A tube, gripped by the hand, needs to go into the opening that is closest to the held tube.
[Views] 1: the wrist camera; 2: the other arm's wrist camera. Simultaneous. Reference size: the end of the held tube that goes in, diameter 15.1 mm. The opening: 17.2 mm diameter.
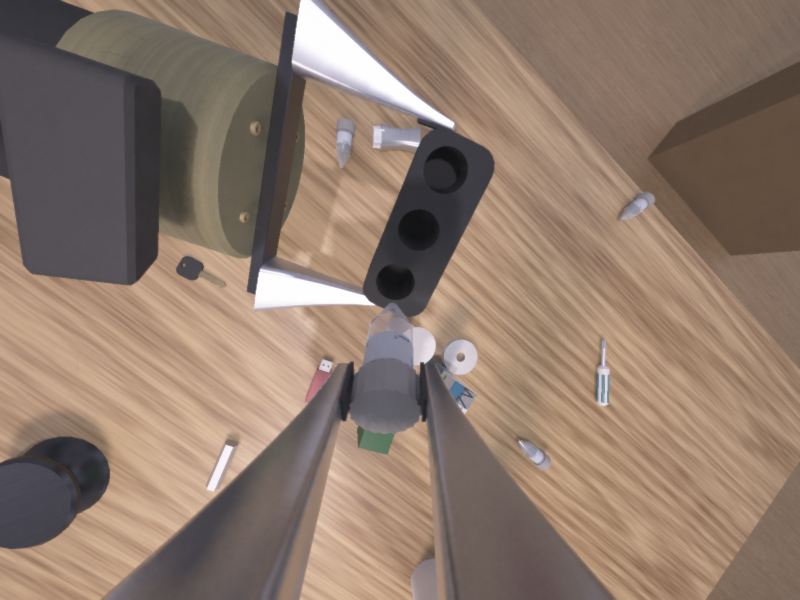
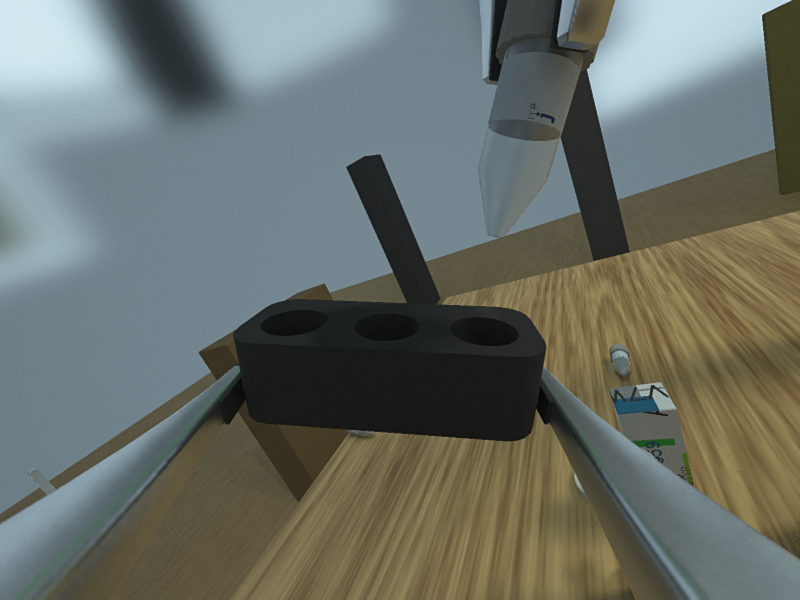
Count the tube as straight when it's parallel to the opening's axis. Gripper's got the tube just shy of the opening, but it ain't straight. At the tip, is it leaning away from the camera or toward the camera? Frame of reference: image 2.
Toward

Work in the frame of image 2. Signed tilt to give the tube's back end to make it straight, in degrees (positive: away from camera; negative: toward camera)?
-6.0°
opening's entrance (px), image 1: x=395, y=282
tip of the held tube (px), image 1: x=392, y=306
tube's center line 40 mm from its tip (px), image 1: x=386, y=394
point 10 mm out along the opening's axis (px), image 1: x=394, y=291
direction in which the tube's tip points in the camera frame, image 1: [0.00, -0.58, 0.82]
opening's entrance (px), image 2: x=483, y=330
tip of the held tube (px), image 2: x=495, y=236
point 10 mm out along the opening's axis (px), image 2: x=487, y=293
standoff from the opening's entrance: 24.0 mm
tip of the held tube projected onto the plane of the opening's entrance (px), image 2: x=486, y=330
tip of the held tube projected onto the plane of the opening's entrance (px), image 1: x=394, y=283
